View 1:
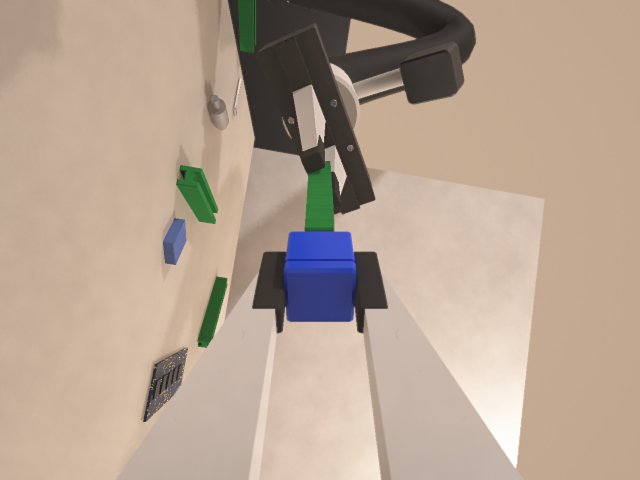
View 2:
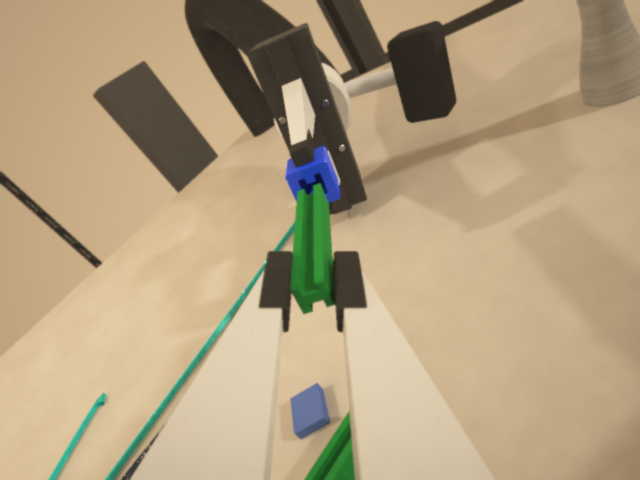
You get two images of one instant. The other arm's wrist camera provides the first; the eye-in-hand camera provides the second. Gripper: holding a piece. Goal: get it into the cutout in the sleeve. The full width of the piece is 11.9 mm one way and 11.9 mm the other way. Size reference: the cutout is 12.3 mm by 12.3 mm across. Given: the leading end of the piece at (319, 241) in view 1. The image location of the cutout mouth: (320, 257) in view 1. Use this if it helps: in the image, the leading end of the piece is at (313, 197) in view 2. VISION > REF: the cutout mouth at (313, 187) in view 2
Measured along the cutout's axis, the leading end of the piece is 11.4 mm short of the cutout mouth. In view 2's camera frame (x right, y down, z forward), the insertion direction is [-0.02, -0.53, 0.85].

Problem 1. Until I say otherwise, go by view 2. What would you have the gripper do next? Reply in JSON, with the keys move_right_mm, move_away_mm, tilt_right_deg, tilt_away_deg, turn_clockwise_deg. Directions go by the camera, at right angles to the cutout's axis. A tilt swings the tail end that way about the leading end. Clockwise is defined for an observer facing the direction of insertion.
{"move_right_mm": 0.0, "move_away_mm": -0.1, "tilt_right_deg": 0, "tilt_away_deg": 0, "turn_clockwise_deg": 0}
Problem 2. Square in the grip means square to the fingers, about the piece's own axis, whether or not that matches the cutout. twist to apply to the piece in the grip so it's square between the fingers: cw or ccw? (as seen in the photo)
cw
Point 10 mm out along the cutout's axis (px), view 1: (320, 242)
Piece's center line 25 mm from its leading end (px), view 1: (319, 212)
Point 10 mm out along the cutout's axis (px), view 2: (313, 195)
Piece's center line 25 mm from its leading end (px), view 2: (313, 221)
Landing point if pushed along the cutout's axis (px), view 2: (313, 187)
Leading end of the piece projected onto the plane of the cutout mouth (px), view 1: (319, 257)
